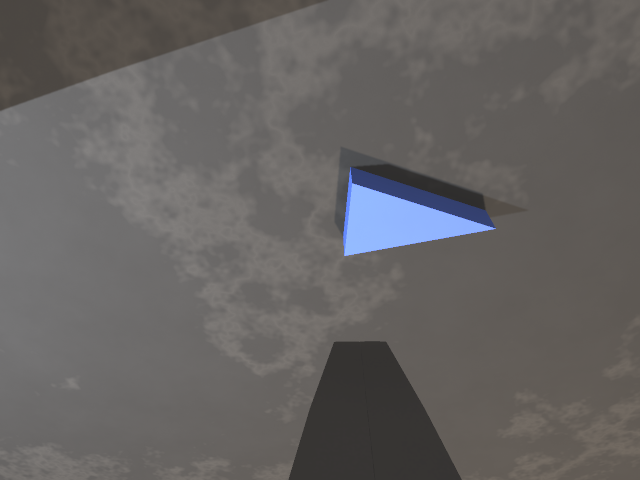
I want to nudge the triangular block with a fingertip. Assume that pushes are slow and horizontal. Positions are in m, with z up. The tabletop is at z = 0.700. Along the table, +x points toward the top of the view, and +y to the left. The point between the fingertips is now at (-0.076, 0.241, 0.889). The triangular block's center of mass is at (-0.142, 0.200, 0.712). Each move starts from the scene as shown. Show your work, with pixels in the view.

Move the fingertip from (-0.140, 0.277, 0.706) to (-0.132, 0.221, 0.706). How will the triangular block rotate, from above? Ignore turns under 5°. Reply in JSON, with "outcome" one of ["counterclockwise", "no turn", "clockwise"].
Center of mass: (395, 214)
Path: (286, 206) to (366, 197)
Looking along the push, its line passes 0.013 m left of the center of mass.
Pushing on the left turns it clockwise.
Answer: {"outcome": "clockwise"}

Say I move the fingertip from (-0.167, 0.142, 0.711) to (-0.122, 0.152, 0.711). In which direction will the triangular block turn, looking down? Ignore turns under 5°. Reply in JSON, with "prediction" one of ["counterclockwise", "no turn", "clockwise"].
Center of mass: (395, 214)
Path: (471, 243) to (469, 188)
Looking along the push, its line passes 0.051 m right of the center of mass.
Pushing on the right turns it counterclockwise.
Answer: {"prediction": "counterclockwise"}

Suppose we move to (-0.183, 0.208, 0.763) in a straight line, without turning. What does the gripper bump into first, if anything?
Path of the gripper's tip: (359, 346) to (388, 308)
Height above the table: 0.189 m to 0.063 m
Nothing is in the way.
Answer: Nothing

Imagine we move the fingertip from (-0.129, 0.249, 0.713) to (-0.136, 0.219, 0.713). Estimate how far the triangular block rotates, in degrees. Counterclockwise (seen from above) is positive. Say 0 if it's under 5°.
Center of mass: (395, 214)
Path: (325, 199) to (369, 208)
Looking along the push, its line passes 0.002 m left of the center of mass.
That leaves almost no lever to turn it.
Answer: 0

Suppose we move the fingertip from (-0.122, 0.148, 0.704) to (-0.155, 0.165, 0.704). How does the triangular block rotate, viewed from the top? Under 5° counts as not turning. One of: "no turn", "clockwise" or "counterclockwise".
Center of mass: (395, 214)
Path: (473, 184) to (441, 223)
Looking along the push, its line passes 0.037 m left of the center of mass.
Pushing on the left turns it clockwise.
Answer: clockwise

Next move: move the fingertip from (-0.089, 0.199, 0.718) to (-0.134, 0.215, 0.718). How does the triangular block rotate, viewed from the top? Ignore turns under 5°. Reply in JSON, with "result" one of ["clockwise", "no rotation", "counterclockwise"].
Center of mass: (395, 214)
Path: (407, 145) to (376, 208)
Looking along the push, its line passes 0.016 m right of the center of mass.
Pushing on the right turns it counterclockwise.
Answer: {"result": "counterclockwise"}

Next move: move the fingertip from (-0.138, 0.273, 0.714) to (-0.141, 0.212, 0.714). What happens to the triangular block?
Center of mass: (395, 214)
Path: (291, 210) to (379, 215)
The line of the push goes through the center of mass.
That leaves almost no lever to turn it.
Answer: It slides along with almost no turn.
